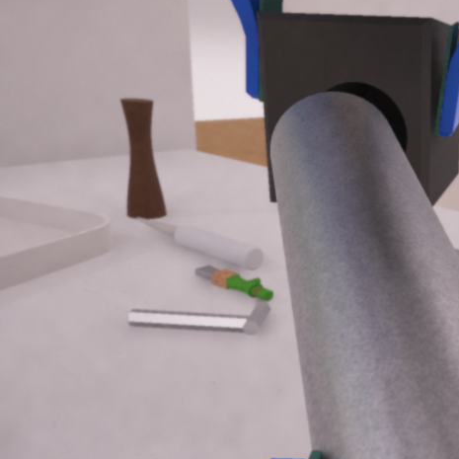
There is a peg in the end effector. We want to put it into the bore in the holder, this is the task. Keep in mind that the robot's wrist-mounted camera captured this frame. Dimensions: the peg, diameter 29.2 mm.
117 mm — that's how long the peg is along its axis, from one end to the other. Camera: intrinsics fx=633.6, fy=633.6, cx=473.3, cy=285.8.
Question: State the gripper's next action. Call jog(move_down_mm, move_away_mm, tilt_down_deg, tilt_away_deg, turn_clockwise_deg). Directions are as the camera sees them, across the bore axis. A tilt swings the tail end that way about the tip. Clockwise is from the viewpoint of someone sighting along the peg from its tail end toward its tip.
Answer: jog(-1.7, 3.7, -24, 17, 0)
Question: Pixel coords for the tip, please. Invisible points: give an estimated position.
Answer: [334, 152]
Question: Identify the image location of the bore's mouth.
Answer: [356, 135]
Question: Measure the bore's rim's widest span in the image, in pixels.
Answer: 107 px
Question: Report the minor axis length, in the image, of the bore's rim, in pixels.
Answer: 97 px
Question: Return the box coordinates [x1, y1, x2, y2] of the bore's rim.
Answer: [307, 82, 406, 186]
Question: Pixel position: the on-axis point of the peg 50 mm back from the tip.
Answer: [372, 268]
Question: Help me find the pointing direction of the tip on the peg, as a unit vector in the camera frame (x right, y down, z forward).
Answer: [-0.30, -0.58, 0.76]
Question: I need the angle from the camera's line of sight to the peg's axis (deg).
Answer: 25°
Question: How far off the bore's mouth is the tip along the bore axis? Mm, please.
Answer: 33.5 mm
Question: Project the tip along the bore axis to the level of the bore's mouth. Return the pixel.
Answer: [370, 136]
